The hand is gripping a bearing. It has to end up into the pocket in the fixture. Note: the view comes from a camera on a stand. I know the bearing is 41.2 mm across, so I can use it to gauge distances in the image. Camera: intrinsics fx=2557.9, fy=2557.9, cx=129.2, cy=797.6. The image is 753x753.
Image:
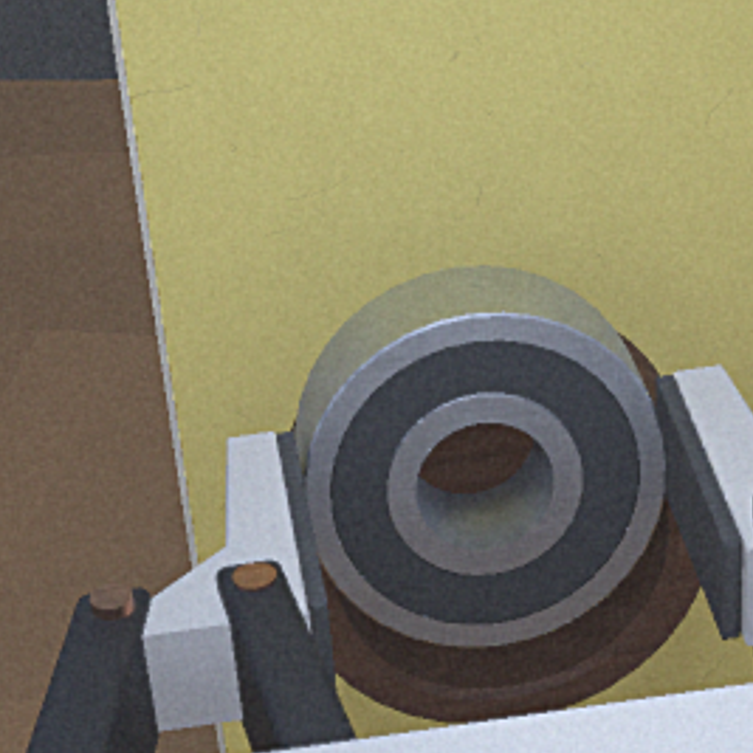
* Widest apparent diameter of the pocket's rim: 340 px
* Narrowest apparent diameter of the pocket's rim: 268 px
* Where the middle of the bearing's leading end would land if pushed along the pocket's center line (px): (462, 411)

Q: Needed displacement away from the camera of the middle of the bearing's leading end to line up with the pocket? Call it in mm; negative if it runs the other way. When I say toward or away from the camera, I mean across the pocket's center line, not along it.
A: 23.1
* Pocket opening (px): (503, 561)
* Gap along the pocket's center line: 4.8 mm
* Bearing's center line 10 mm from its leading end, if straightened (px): (482, 479)
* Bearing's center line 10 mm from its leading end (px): (479, 467)
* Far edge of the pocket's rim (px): (539, 685)
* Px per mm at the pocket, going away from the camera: 6.4

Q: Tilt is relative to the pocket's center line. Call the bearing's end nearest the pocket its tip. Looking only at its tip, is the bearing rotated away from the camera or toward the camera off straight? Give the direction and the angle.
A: Away from the camera, 10°

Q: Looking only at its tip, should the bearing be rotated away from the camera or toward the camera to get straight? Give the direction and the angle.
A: Toward the camera, 10°
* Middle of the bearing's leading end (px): (468, 433)
